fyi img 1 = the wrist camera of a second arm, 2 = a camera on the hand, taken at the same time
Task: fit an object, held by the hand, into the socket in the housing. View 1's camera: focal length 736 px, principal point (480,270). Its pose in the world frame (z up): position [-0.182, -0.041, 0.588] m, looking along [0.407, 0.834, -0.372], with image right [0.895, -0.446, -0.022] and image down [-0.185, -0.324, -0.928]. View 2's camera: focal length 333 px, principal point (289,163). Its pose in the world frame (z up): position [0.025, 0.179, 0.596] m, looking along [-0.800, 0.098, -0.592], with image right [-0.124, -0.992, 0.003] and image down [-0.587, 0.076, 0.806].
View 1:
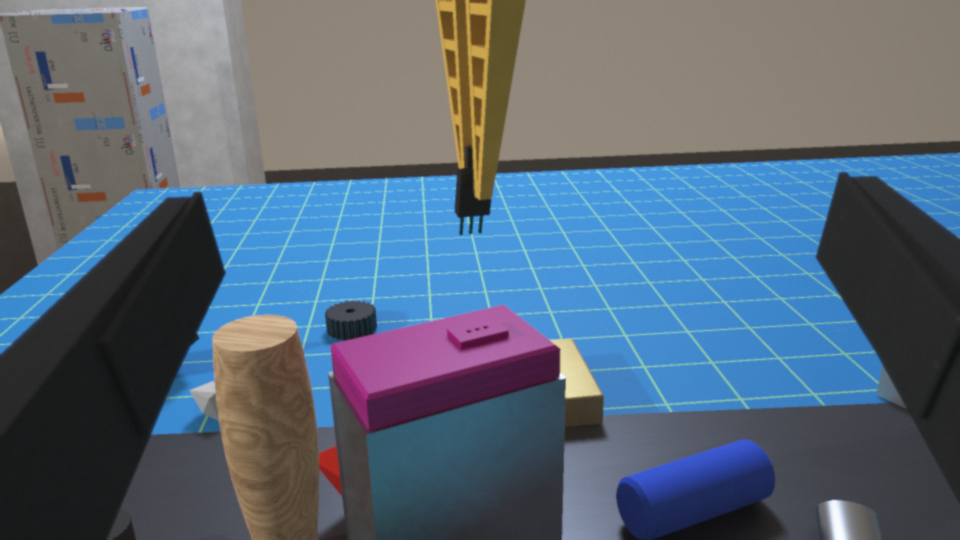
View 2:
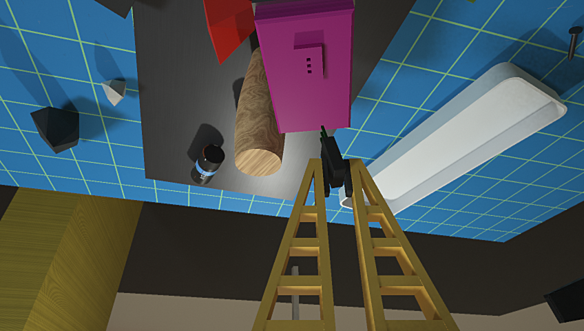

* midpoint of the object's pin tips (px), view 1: (470,233)
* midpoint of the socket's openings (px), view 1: (477,329)
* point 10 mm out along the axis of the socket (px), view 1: (476,304)
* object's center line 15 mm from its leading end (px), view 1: (473,194)
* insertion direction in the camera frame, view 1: [0.02, 0.93, 0.37]
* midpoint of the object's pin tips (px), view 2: (321,132)
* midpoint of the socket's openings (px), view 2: (309,66)
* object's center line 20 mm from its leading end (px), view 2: (335,170)
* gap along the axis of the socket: 39 mm
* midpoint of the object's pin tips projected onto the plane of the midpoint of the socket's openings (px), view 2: (316,71)
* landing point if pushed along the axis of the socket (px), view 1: (473,334)
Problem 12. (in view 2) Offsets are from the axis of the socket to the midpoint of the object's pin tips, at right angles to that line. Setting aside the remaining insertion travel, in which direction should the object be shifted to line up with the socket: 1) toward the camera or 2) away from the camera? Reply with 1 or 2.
1
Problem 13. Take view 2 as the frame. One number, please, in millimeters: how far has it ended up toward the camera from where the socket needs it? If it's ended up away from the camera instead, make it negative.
-3 mm
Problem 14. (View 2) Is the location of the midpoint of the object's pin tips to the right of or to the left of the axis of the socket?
right
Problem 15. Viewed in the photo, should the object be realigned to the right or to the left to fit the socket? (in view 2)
Left
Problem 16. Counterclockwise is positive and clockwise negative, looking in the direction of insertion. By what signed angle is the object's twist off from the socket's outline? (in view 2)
-7°
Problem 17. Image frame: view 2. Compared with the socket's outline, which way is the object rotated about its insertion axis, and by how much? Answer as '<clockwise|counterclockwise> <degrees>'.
clockwise 7
